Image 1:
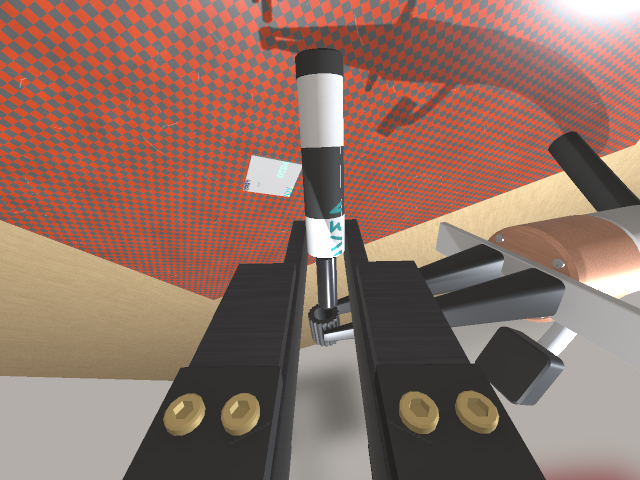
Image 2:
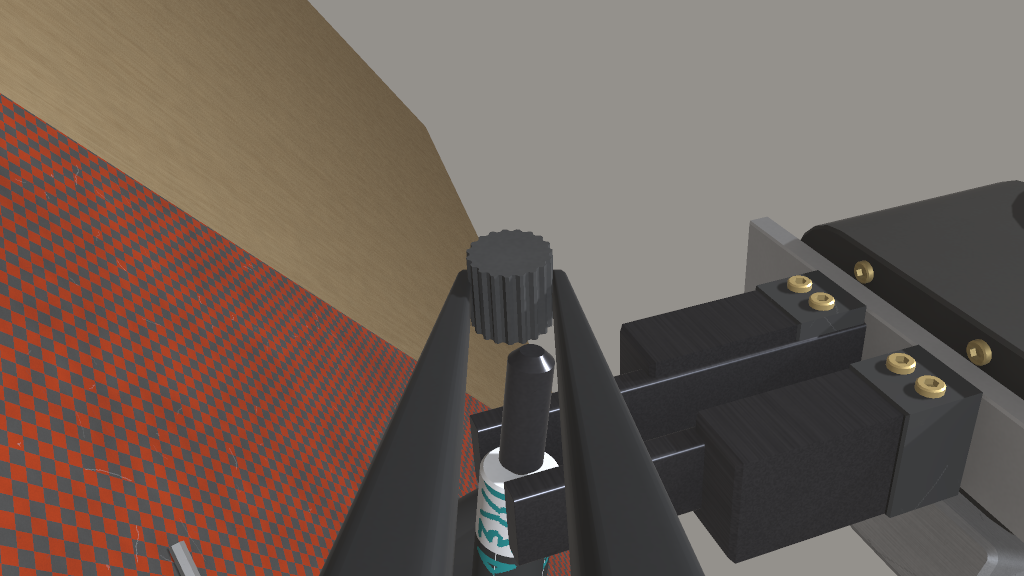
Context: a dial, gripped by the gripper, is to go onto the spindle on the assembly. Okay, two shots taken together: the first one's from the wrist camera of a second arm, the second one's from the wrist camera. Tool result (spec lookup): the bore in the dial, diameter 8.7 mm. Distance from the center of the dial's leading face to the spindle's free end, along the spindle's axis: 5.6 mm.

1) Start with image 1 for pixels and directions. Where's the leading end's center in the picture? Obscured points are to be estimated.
(323, 313)
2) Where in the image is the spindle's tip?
(327, 306)
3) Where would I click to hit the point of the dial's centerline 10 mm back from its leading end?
(325, 329)
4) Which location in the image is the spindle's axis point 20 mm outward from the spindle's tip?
(329, 343)
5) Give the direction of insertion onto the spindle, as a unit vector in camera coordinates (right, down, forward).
[-0.04, -0.94, -0.34]
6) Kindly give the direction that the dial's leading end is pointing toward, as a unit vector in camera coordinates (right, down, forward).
[-0.12, -0.88, -0.47]
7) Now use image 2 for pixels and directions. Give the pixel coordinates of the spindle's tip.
(532, 350)
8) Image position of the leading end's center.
(512, 318)
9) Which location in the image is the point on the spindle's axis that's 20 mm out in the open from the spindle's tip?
(542, 247)
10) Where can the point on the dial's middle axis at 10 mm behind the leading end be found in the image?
(510, 271)
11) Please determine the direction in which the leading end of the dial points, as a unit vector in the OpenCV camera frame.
[0.04, 0.81, 0.59]
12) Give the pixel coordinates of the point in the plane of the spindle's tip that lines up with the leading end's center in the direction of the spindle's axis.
(509, 346)
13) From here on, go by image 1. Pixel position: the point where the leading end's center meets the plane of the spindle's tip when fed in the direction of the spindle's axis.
(322, 302)
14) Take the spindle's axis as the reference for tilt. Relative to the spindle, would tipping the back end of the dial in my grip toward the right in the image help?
No
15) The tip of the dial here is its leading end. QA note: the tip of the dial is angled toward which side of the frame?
Left
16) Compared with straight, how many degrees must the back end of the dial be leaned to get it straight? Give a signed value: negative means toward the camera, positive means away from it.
-8°
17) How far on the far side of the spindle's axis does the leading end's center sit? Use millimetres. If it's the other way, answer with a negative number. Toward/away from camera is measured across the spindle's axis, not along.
3.4
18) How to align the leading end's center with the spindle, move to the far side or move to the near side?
near side
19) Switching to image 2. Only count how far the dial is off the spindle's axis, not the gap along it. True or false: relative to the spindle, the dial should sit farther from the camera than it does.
False
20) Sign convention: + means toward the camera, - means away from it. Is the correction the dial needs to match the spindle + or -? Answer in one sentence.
The correction is +.
